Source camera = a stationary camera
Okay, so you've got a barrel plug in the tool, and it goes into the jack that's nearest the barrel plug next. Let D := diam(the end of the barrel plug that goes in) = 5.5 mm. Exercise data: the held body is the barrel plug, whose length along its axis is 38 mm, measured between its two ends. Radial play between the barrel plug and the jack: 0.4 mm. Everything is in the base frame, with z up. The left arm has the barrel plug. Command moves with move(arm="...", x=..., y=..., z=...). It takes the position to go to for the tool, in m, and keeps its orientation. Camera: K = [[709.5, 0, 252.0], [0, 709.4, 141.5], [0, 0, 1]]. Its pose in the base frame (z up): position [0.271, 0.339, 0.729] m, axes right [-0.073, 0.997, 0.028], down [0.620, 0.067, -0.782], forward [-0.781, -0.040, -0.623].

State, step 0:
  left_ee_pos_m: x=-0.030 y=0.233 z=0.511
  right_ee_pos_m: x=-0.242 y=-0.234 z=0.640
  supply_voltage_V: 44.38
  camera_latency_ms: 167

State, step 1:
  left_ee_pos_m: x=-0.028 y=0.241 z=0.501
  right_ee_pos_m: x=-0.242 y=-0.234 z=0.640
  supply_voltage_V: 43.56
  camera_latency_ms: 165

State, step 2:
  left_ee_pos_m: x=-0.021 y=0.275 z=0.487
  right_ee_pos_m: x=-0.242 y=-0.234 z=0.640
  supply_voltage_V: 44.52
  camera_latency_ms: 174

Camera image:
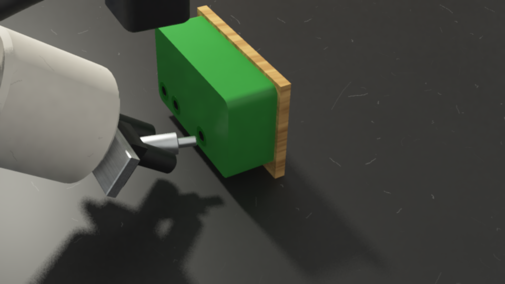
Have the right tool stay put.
move(arm="right", x=-0.242, y=-0.234, z=0.640)

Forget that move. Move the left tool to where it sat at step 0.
move(arm="left", x=-0.030, y=0.233, z=0.511)

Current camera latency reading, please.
174 ms
